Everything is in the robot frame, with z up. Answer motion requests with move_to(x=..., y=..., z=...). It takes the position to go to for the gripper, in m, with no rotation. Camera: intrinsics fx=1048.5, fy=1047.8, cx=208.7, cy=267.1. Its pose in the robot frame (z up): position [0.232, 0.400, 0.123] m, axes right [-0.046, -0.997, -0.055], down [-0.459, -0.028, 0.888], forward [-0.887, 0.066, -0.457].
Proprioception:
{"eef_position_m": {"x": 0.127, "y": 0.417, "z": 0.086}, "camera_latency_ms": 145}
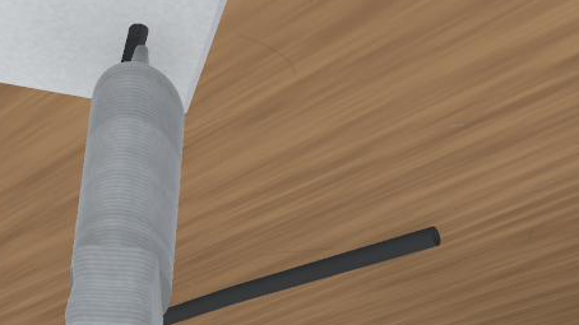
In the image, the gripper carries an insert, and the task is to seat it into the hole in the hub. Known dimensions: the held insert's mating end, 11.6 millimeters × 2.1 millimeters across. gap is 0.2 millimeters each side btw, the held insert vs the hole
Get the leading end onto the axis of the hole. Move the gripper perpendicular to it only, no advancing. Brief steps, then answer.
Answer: Now at {"x": 0.127, "y": 0.417, "z": 0.086}
Move by {"x": 0.001, "y": 0.001, "z": 0.000}
x: 0.127 + 0.001 = 0.128
y: 0.417 + 0.001 = 0.418
z: 0.086 + 0.000 = 0.086
So: move_to(x=0.128, y=0.418, z=0.086)
